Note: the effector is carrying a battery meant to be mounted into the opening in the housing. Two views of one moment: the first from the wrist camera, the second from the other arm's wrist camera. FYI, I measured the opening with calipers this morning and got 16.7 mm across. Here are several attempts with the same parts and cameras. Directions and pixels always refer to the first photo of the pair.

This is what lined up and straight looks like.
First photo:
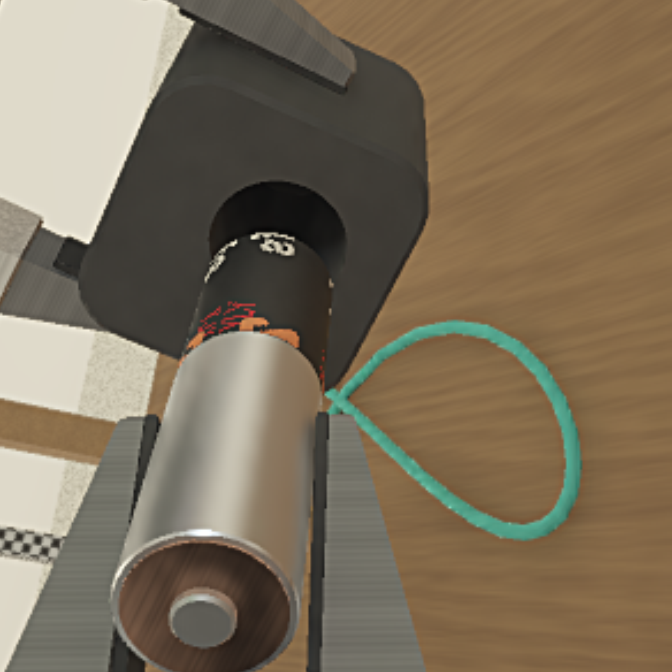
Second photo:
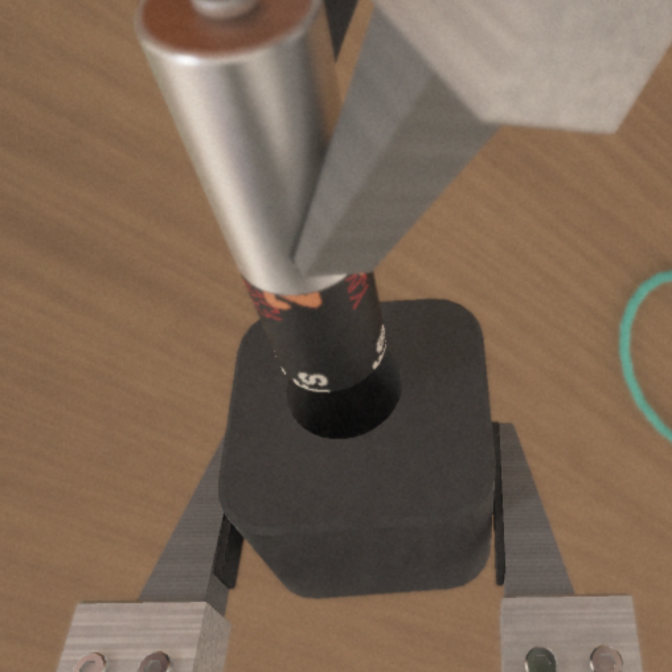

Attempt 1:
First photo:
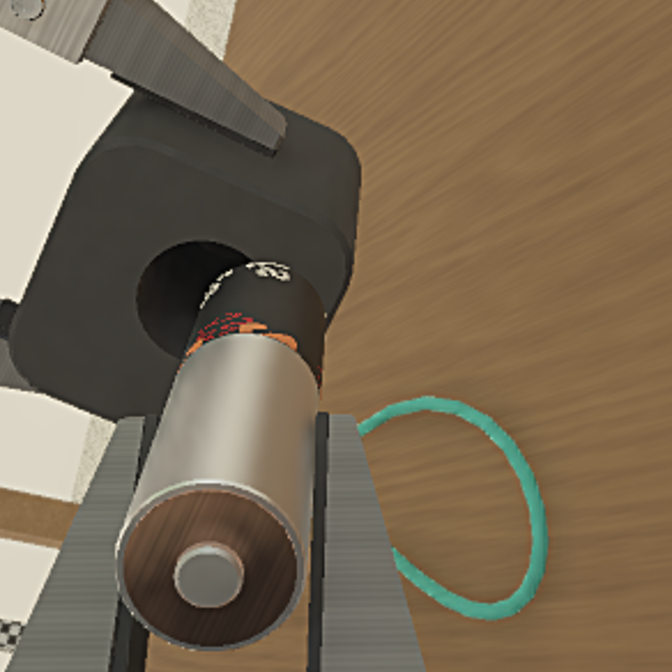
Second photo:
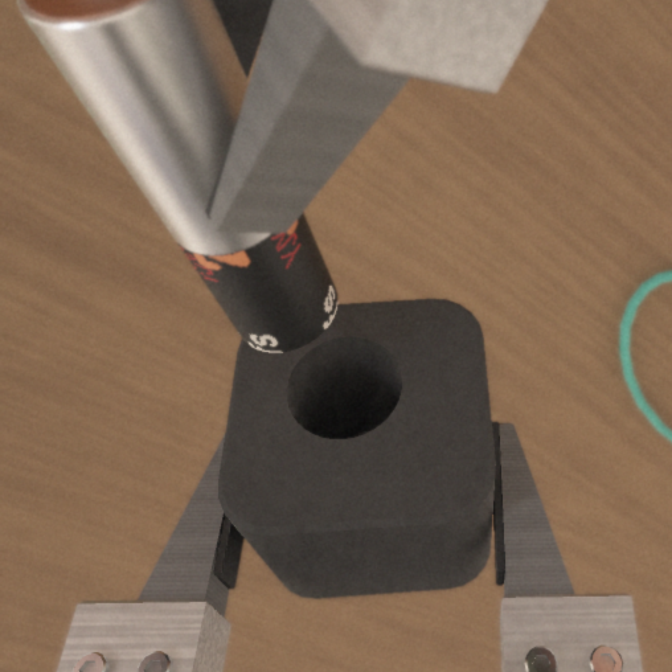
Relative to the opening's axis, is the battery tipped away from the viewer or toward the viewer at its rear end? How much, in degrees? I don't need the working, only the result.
5° toward

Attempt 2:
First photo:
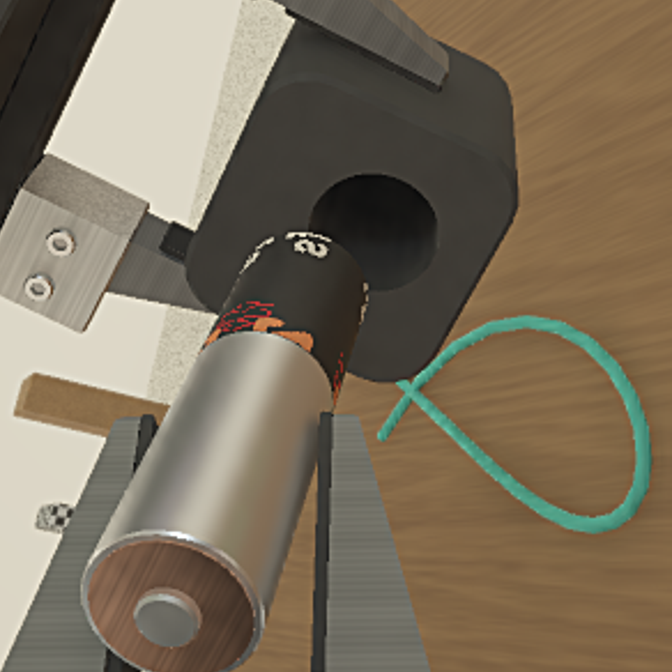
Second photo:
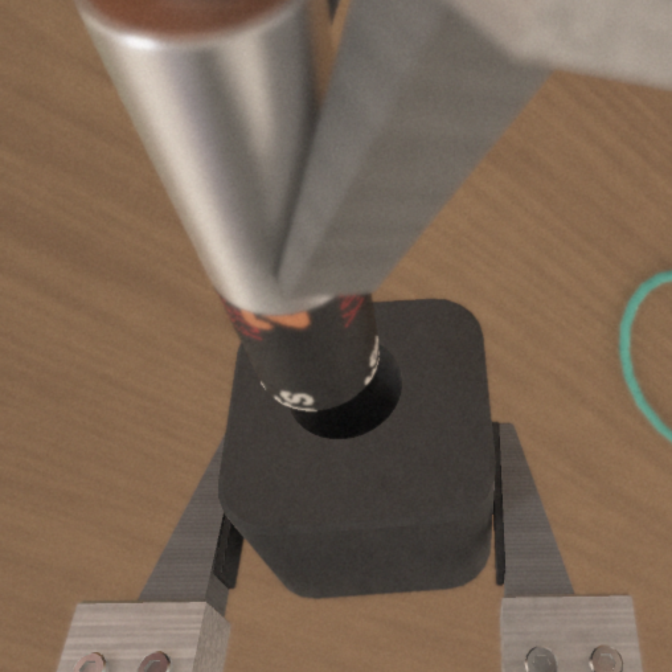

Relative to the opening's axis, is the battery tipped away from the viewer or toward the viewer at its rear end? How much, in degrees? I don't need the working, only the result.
1° away

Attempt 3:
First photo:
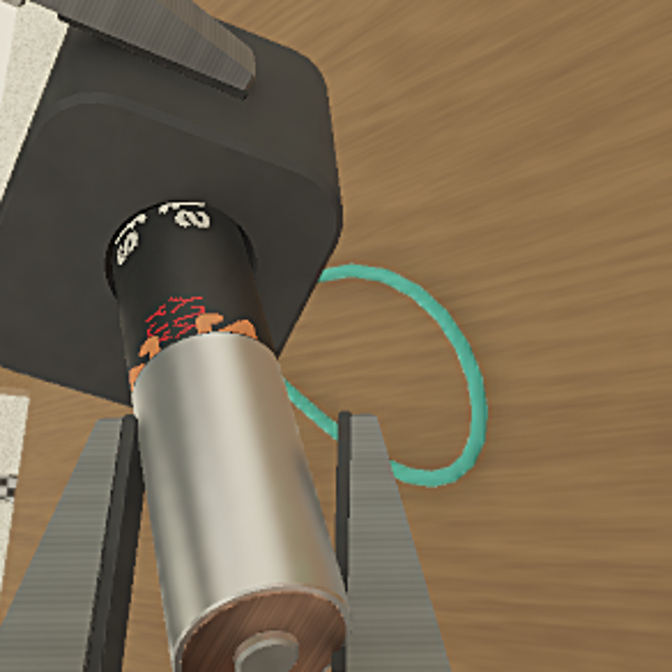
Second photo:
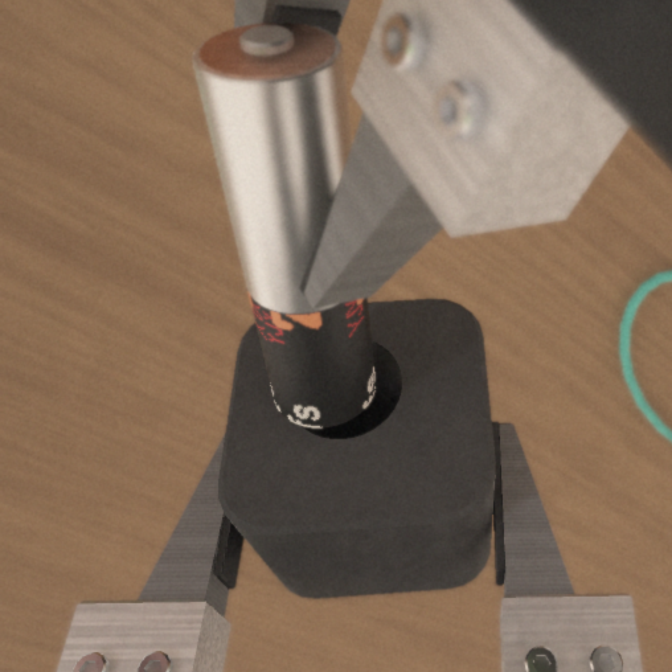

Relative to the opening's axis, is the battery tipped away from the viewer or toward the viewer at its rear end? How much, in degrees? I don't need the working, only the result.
6° away

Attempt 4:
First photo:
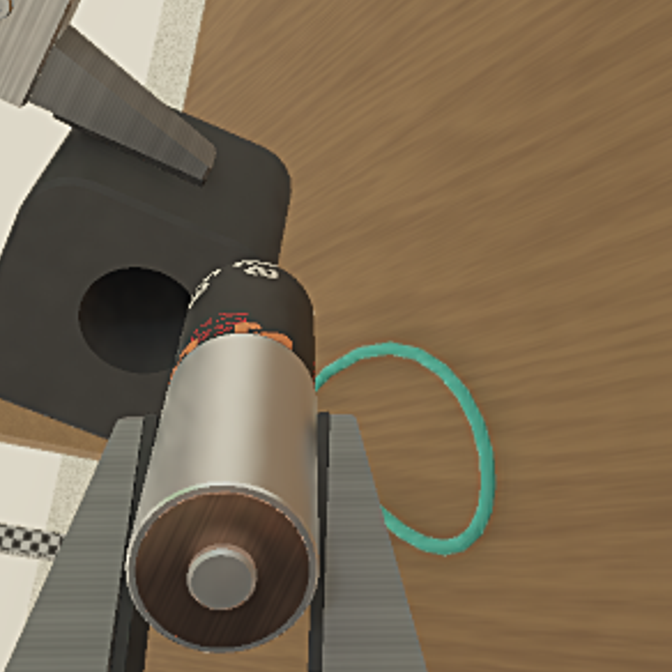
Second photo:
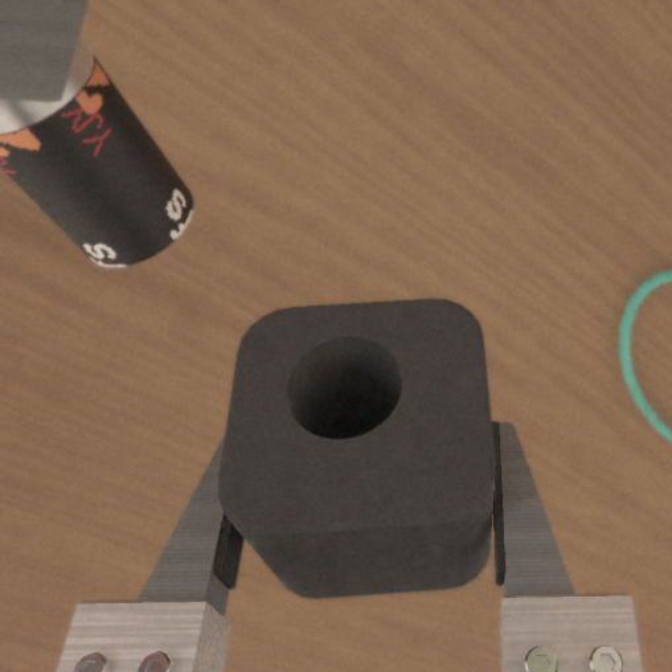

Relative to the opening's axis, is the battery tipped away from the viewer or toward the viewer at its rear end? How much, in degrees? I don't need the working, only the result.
10° toward
